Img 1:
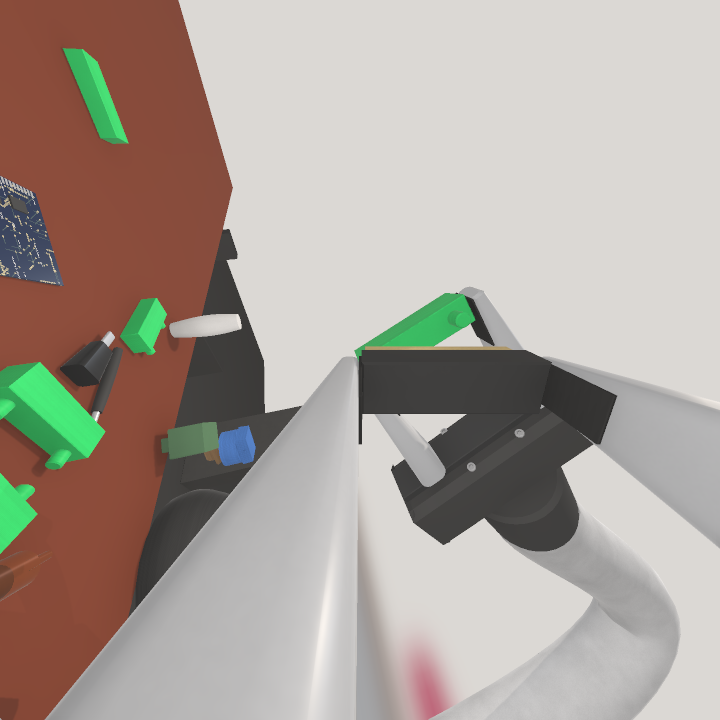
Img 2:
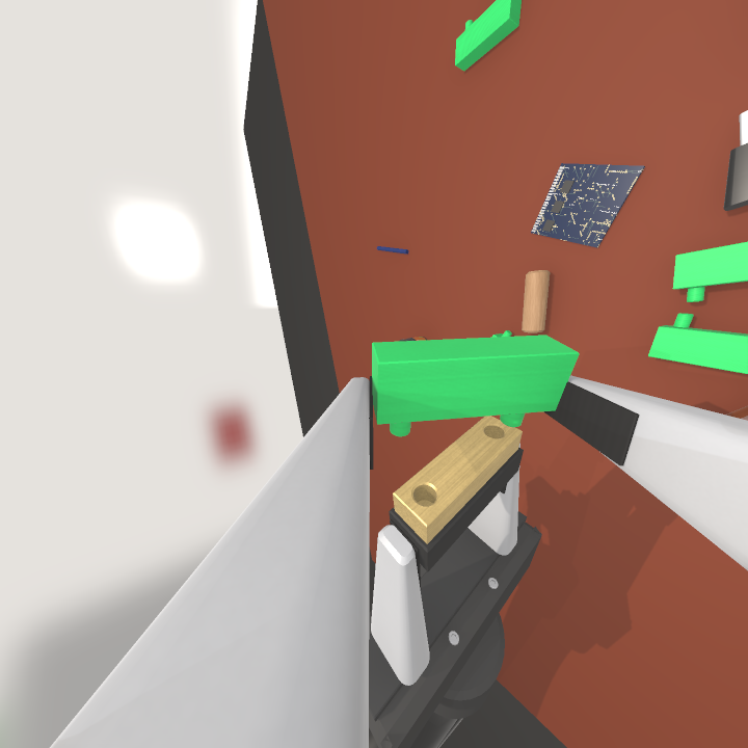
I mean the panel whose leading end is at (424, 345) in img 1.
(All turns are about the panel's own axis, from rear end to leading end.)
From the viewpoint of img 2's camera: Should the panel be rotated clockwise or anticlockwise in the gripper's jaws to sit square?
clockwise
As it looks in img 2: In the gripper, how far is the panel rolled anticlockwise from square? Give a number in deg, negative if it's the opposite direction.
+6
